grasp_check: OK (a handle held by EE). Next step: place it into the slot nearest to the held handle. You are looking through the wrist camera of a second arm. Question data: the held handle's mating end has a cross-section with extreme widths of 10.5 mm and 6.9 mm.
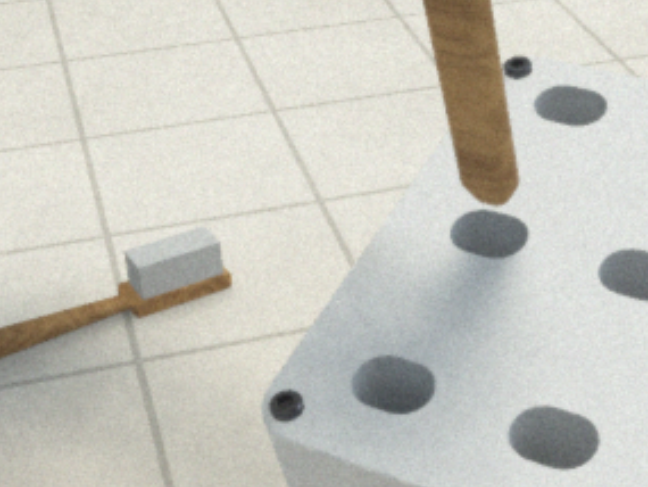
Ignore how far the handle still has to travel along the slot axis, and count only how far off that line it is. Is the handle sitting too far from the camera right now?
Yes
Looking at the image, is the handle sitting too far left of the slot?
No
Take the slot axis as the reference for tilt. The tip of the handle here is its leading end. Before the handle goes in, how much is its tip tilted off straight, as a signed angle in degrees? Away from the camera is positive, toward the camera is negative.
+3°
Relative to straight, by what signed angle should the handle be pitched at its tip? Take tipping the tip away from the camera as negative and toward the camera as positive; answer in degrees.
+3°
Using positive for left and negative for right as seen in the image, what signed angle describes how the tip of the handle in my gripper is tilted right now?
-2°
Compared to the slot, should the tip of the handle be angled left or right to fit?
Left.
